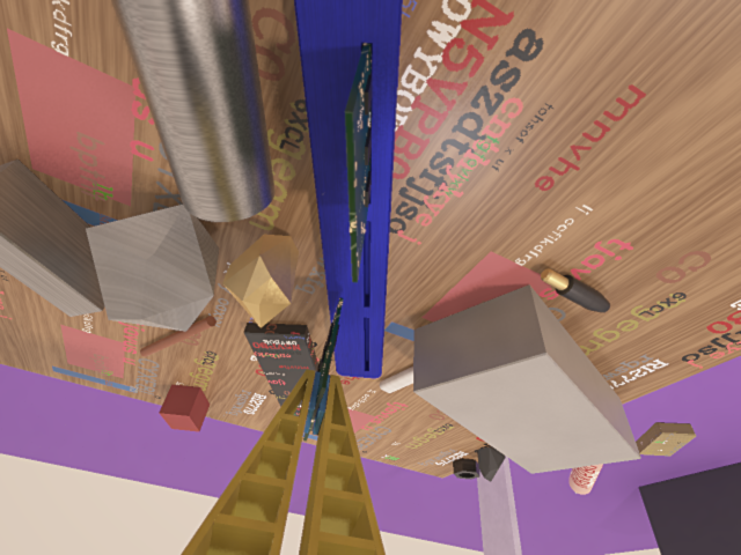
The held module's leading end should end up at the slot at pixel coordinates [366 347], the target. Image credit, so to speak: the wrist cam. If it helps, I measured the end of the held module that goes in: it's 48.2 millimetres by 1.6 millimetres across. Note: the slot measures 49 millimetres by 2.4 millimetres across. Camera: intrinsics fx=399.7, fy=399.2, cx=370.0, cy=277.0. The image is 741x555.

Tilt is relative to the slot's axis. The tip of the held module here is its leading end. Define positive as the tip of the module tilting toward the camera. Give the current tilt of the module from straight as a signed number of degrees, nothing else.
-2.5
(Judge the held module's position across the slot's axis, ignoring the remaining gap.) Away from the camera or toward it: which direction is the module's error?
Toward the camera.
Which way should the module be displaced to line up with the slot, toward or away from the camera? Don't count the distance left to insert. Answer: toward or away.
away
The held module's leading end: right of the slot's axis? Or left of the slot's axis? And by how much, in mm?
18.1 mm left
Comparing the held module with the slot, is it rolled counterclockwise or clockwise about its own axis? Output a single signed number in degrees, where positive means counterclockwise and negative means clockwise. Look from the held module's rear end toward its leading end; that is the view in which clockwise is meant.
-13.9
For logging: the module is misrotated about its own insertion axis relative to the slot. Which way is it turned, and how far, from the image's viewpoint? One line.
clockwise 13.9 degrees
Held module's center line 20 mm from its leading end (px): [323, 367]
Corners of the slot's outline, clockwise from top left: [364, 317], [369, 318], [369, 371], [364, 371]
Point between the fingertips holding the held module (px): [320, 383]
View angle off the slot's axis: 57.6 deg
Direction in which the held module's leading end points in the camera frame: [0.10, -0.70, 0.70]
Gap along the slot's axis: 4.5 mm
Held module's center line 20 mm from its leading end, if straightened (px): [324, 368]
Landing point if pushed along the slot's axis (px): [332, 322]
